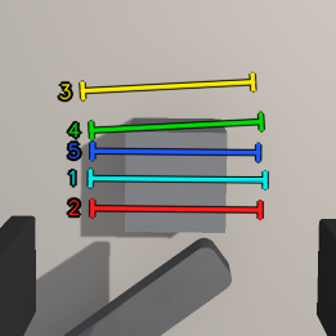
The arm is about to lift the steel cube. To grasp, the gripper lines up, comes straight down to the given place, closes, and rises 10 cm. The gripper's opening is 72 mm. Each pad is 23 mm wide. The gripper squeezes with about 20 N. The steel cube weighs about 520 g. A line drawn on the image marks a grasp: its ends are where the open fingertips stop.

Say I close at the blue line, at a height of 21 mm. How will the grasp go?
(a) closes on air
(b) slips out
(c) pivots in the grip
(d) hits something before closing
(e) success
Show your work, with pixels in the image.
Open fingertips: [92, 150] and [258, 152]
Way in: clear.
The fingers overlap it by 20 mm from their tips.
Width at the pads: 40 mm
Once gripped, the pads press on it head-on.
Weight: about 520 g
Center of mass: [176, 171], 9 mm horizontally from the middle of where it's gripped
The pads can hold that.
Answer: e
